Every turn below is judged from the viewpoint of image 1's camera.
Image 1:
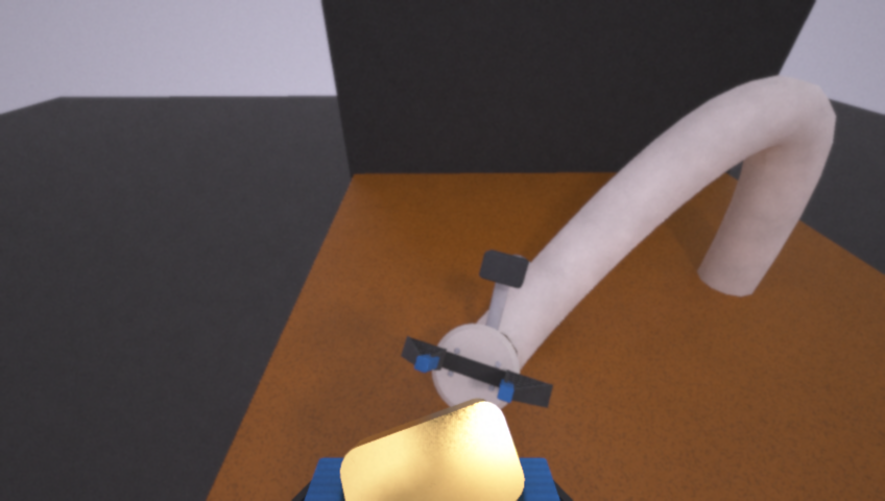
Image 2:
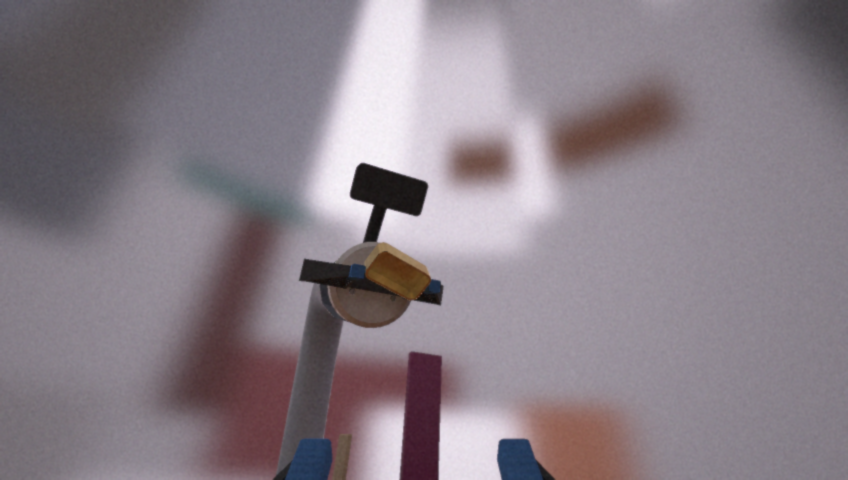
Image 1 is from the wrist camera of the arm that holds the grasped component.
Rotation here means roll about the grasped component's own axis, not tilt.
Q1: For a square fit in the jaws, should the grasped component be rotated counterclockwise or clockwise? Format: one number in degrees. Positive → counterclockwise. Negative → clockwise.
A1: -19
